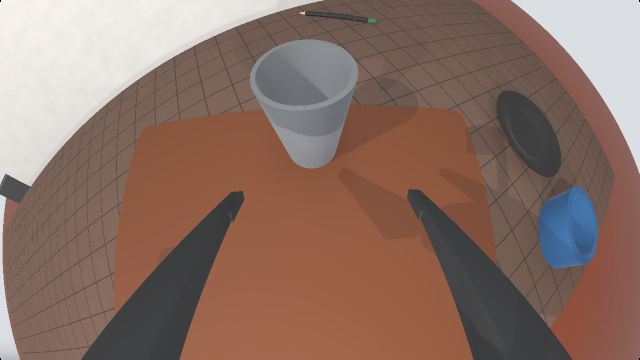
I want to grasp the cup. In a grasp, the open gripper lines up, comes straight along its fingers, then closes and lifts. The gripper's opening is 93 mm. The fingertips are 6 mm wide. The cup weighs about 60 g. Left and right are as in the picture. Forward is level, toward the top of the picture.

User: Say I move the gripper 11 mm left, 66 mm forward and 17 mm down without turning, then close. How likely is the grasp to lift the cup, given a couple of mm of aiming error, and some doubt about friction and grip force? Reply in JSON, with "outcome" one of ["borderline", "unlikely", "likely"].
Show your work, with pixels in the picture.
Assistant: Open fingertips: [249, 118] and [371, 115]
Their height above the table: 61 mm
Way in: clear.
The fingers overlap it by 36 mm from their tips.
Width at the pads: 57 mm
Once gripped, the pads press on it about 10° from head-on.
Weight: about 60 g
Center of mass: [308, 117]
The pads can hold that.
Answer: {"outcome": "likely"}

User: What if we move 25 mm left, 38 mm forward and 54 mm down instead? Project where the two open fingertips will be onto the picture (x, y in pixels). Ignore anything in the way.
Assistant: [242, 170] and [351, 169]

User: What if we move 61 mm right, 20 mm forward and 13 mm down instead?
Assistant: [348, 170] and [472, 170]

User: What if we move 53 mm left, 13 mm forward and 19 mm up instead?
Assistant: [158, 163] and [311, 157]
